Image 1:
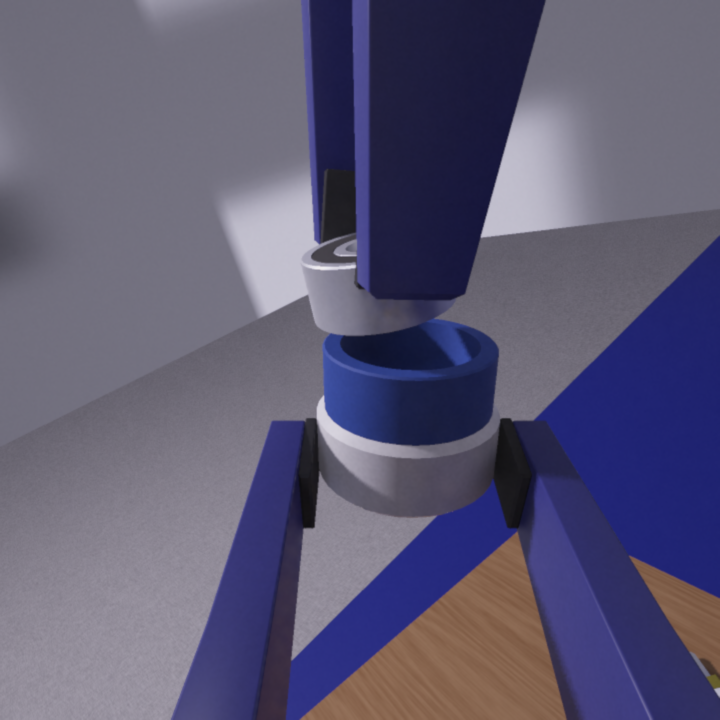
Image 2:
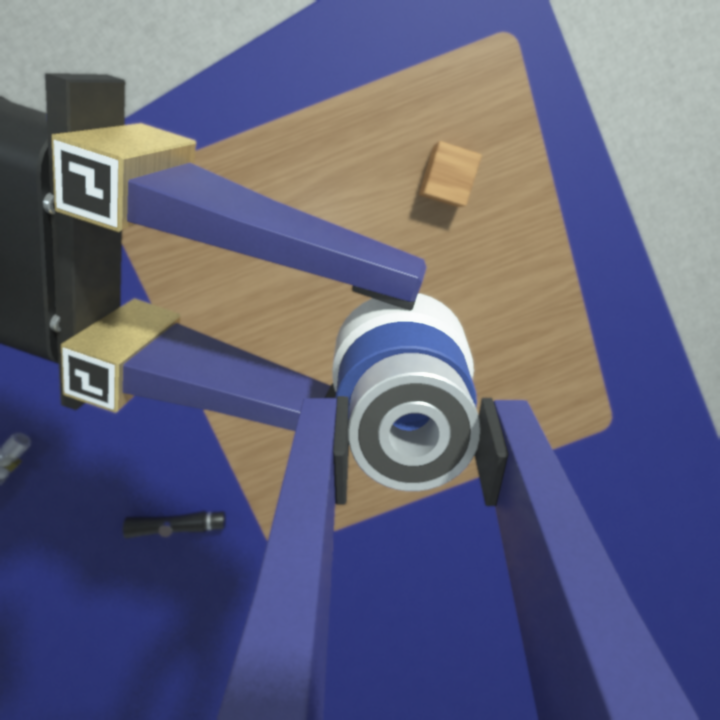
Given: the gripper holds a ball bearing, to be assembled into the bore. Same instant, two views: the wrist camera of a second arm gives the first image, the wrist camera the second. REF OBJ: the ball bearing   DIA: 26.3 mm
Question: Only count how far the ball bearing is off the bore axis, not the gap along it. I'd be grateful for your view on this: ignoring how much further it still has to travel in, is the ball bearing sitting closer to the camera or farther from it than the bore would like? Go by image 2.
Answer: closer

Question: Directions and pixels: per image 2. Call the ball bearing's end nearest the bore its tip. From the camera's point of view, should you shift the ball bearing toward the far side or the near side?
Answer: The far side

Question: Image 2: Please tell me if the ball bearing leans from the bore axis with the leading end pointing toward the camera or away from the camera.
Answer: Away

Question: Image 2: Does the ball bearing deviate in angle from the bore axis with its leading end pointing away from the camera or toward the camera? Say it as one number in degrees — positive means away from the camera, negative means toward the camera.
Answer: 11.1
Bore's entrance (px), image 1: (409, 342)
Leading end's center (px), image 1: (384, 305)
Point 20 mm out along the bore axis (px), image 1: (413, 236)
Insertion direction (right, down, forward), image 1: [0.00, 0.92, 0.38]
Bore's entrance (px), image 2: (405, 408)
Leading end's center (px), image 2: (409, 409)
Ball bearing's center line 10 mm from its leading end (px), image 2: (413, 431)
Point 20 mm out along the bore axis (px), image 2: (411, 466)
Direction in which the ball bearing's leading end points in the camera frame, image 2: [0.01, -0.34, 0.94]
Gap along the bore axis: 7.6 mm
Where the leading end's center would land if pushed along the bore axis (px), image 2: (407, 390)
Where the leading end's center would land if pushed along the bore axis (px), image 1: (383, 344)
